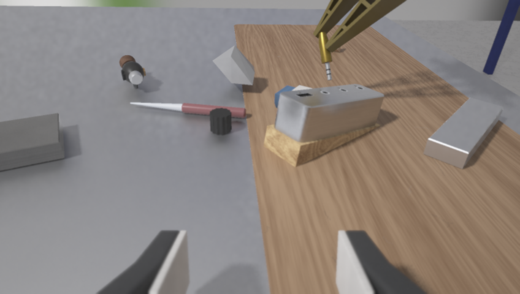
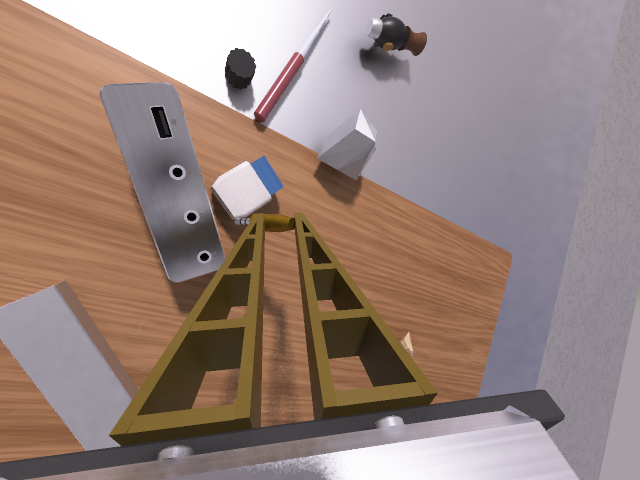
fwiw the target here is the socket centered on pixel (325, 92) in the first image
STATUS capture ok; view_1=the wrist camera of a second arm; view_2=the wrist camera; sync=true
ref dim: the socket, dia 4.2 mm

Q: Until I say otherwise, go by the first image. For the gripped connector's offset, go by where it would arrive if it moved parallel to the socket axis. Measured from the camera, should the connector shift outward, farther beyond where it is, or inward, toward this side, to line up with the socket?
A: Inward
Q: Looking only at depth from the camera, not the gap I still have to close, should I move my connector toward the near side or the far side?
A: Toward the near side.
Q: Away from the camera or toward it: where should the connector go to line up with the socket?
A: Toward it
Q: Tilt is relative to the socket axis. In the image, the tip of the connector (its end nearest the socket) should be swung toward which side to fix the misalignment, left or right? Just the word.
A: left
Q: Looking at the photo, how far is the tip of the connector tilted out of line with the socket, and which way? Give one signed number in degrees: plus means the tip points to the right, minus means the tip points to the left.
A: 23°
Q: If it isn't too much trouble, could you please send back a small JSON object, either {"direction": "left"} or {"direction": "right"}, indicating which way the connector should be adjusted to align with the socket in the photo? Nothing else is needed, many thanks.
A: {"direction": "left"}
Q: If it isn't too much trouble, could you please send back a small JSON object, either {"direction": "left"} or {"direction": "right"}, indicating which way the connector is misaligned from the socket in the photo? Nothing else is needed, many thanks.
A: {"direction": "right"}
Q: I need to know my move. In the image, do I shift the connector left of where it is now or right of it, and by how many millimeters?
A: Left of it, 1.3 mm
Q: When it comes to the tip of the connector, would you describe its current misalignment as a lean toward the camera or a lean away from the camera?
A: Toward
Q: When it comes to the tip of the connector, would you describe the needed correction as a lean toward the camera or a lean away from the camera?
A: Away
